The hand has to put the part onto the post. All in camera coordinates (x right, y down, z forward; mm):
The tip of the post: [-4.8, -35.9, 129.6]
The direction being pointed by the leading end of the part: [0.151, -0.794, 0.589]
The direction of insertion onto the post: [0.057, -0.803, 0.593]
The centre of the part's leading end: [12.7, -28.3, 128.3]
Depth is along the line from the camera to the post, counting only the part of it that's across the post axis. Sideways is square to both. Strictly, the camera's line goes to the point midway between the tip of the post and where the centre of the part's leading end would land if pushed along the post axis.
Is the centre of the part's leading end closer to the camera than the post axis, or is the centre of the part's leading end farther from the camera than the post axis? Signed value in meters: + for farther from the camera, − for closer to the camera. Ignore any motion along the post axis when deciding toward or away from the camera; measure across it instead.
0.0031

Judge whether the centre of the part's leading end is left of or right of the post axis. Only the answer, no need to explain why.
right

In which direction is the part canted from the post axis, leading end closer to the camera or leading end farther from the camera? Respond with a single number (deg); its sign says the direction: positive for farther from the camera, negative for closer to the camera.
0

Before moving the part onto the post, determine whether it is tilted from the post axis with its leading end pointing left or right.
right
